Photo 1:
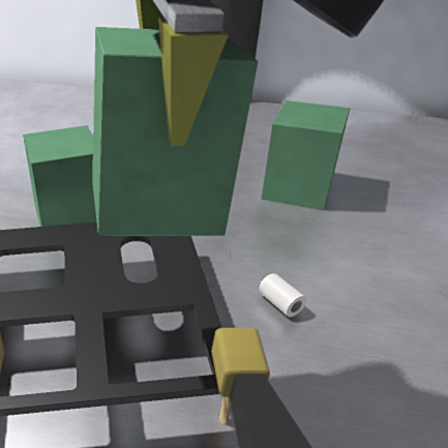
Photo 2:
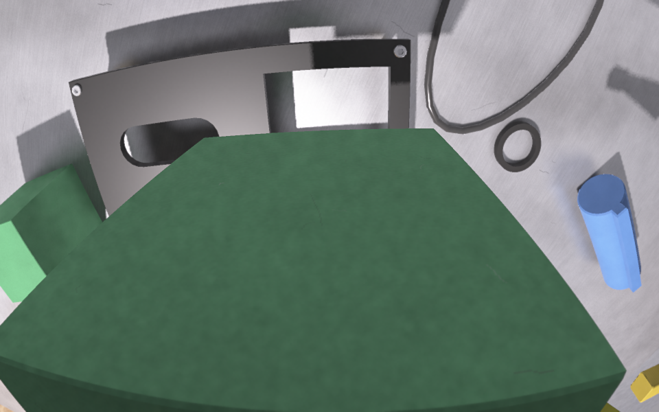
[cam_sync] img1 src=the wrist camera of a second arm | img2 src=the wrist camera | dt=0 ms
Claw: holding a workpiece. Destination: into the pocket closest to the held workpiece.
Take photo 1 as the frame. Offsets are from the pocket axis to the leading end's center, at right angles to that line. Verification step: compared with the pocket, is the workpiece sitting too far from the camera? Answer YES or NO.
YES
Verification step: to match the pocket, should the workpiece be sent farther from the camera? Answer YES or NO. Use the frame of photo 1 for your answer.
NO
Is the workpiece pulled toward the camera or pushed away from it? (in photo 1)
pushed
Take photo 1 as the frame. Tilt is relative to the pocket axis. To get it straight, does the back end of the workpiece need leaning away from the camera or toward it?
Toward the camera
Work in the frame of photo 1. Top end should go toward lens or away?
toward
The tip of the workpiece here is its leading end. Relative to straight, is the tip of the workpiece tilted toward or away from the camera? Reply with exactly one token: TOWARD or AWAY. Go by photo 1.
TOWARD
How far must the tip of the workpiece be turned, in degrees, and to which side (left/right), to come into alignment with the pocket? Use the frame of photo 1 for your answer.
5 degrees, right
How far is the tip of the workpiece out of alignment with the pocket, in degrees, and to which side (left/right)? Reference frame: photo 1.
5 degrees, left
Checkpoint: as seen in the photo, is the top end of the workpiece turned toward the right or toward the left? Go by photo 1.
right
